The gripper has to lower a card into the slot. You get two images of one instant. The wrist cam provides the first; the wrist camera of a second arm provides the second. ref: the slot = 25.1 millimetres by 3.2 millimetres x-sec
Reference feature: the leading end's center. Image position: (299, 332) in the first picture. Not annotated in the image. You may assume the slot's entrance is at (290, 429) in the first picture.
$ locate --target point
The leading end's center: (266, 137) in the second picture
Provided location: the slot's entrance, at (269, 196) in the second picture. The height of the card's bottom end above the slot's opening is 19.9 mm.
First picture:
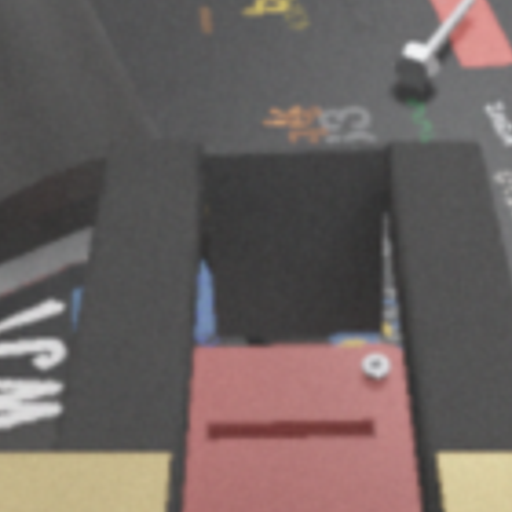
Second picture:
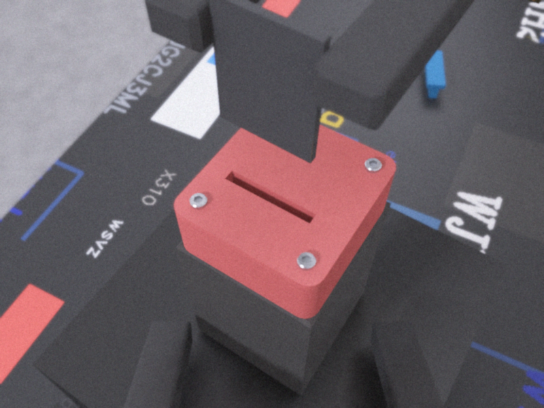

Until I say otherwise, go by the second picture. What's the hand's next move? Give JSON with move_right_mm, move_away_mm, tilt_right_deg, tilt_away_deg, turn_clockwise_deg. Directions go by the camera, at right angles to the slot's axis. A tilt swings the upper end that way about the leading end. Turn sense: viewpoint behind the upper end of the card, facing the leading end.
{"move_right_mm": 0.6, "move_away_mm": -1.6, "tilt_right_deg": -1, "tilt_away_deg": 1, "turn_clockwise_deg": -1}

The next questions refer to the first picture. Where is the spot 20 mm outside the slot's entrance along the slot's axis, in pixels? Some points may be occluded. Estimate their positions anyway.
(289, 326)

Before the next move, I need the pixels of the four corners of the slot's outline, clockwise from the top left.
(206, 422), (374, 419), (375, 436), (206, 440)

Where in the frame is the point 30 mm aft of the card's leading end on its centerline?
(293, 159)

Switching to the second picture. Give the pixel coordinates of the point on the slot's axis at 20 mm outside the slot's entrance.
(269, 142)

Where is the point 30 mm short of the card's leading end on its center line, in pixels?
(267, 22)

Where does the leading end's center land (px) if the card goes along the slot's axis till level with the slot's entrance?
(267, 190)

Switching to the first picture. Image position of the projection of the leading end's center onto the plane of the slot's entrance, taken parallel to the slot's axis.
(300, 434)
